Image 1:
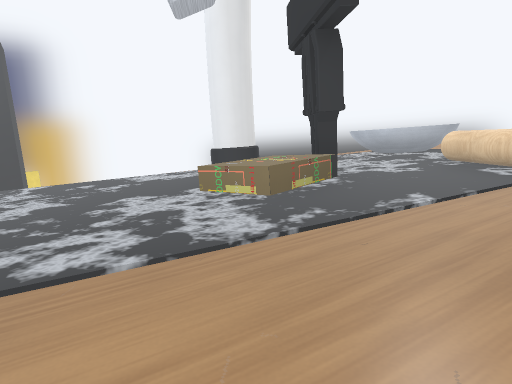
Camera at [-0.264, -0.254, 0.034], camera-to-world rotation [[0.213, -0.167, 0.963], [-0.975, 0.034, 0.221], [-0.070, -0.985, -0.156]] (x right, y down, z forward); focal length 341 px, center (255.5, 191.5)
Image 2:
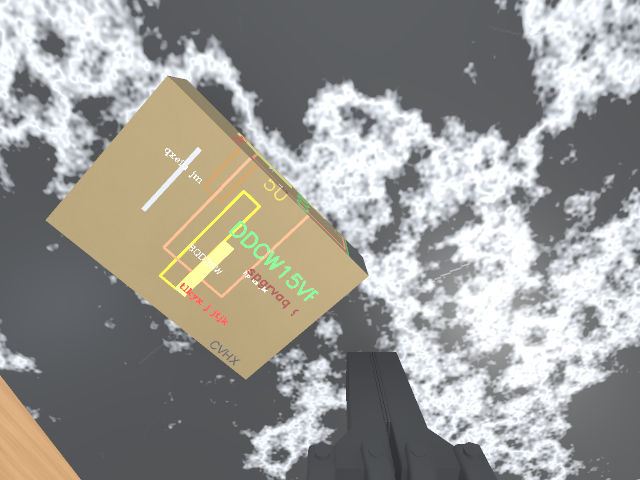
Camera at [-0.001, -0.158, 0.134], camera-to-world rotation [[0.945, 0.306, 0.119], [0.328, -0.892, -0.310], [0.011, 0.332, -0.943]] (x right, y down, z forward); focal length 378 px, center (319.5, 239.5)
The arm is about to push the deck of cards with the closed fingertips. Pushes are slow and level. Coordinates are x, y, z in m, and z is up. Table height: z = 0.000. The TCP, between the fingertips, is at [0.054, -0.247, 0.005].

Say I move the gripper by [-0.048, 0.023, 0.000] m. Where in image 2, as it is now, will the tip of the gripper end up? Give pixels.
[276, 287]

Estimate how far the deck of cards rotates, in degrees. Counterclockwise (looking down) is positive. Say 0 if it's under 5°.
0

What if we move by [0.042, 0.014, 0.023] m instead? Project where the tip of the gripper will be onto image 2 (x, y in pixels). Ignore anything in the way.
[504, 411]

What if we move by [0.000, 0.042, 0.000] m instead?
[412, 281]
